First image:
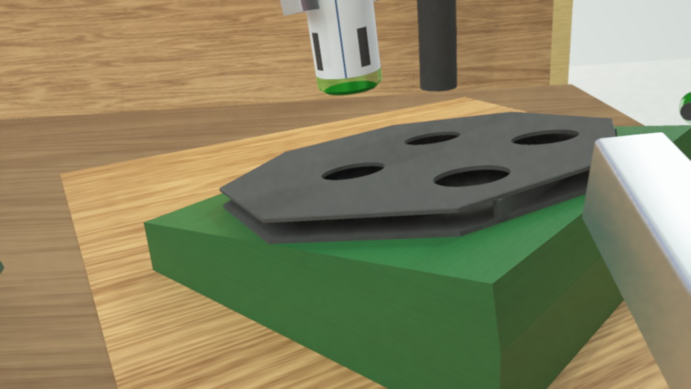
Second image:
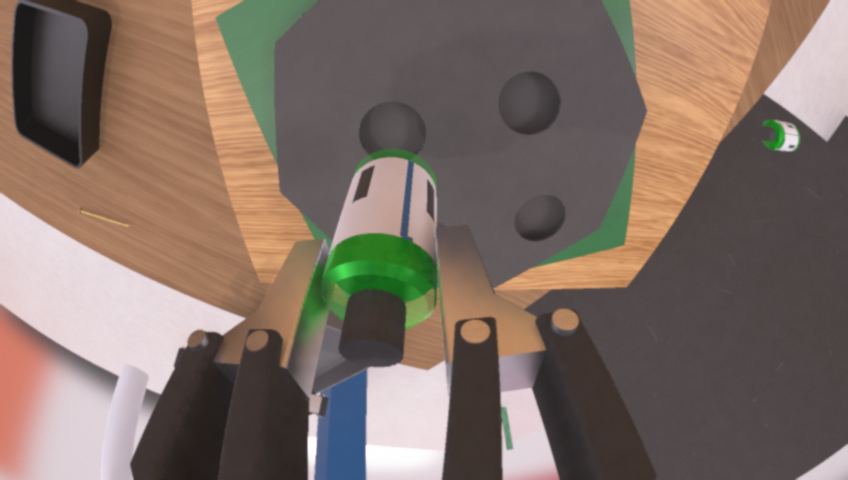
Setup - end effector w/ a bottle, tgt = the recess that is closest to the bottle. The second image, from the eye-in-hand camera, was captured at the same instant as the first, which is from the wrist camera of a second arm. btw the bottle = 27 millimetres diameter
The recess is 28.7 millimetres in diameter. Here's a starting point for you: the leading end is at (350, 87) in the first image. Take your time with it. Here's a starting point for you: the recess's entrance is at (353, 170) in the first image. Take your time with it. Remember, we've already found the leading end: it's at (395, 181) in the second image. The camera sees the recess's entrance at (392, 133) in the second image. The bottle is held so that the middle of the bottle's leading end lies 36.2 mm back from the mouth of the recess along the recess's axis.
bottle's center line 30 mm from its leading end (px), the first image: (340, 14)
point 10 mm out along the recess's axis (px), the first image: (349, 148)
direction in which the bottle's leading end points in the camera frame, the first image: [0.13, 0.91, 0.40]
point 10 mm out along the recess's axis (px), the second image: (390, 141)
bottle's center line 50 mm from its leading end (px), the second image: (376, 310)
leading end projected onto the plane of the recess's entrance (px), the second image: (398, 145)
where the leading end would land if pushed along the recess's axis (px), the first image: (364, 170)
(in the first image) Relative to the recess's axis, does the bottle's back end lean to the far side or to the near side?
near side
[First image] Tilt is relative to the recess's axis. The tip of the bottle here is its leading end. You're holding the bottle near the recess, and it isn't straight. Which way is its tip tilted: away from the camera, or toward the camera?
away
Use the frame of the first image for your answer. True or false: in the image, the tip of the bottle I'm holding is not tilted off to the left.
False
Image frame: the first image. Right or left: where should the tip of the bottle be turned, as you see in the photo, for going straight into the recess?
right
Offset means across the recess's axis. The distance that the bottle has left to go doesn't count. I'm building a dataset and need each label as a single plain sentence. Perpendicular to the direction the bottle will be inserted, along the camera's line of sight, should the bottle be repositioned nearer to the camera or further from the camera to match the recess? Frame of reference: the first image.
It should be repositioned further from the camera.
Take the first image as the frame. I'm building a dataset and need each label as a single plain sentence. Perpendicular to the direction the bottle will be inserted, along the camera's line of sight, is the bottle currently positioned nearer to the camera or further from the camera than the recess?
It is positioned nearer to the camera.
